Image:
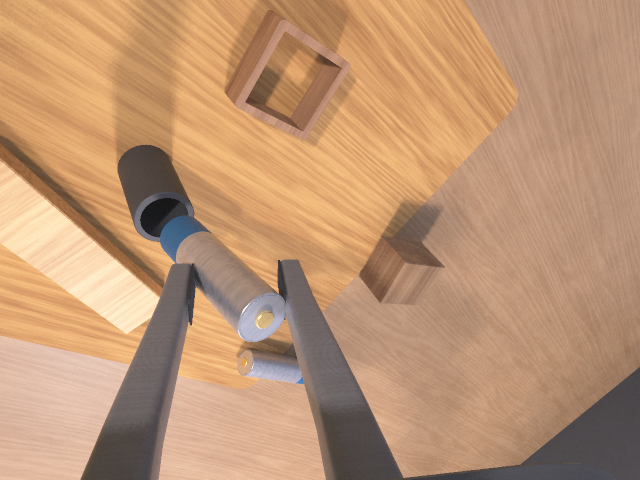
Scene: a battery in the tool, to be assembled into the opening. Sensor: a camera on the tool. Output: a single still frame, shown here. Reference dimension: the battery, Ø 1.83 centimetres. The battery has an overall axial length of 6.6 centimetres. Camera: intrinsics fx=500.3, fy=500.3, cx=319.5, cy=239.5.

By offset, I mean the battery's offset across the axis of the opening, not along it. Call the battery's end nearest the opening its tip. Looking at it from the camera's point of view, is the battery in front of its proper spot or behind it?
behind
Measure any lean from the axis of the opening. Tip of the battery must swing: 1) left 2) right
2
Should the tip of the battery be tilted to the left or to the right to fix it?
The tip should be tilted to the right.
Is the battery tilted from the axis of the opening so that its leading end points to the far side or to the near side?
Far side
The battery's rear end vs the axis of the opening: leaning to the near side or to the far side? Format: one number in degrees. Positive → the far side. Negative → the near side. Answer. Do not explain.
-6
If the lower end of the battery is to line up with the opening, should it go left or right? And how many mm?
3.5 mm left
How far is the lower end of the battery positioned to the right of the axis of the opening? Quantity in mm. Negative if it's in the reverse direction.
3.5
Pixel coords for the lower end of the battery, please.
[181, 235]
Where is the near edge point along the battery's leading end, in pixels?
[173, 217]
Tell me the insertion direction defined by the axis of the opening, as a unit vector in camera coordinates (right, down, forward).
[-0.43, -0.58, 0.69]
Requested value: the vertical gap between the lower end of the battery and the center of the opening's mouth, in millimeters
12.2
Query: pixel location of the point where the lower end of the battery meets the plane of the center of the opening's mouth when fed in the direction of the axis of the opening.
[174, 219]
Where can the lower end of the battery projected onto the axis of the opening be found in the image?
[171, 234]
